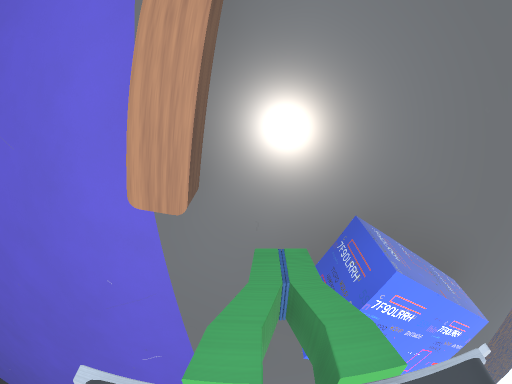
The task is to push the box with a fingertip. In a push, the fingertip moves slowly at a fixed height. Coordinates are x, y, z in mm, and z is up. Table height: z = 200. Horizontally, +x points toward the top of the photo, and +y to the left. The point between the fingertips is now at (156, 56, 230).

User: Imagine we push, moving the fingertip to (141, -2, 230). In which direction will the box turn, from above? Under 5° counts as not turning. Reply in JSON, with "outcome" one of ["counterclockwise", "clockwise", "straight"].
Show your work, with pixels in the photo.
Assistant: The push goes from (279, 267) to (400, 284).
In the photo, it goes mostly right.
The center of mass is at (402, 313). Projected to the push's height, it's at (406, 321).
The push's line passes above the center of mass.
Pushing right, above the center of mass, turns it clockwise.
Answer: {"outcome": "clockwise"}

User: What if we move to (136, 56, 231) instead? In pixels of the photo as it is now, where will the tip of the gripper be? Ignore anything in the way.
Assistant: (277, 305)
